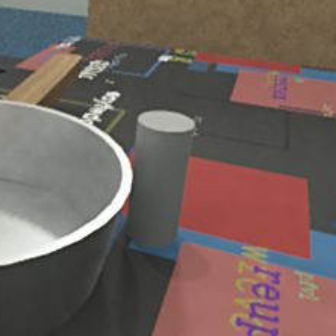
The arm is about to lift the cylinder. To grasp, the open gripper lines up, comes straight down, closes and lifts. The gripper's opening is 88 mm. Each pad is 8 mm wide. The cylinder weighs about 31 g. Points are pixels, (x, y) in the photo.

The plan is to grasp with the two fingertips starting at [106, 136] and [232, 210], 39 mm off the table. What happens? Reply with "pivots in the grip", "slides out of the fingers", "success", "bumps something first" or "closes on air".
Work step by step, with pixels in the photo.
Way in: clear.
The fingers overlap it by 24 mm from their tips.
Width at the pads: 26 mm
Once gripped, the pads press on it head-on.
Weight: about 31 g
Center of mass: [158, 179], 1 mm horizontally from the middle of where it's gripped
The pads can hold that.
Answer: success
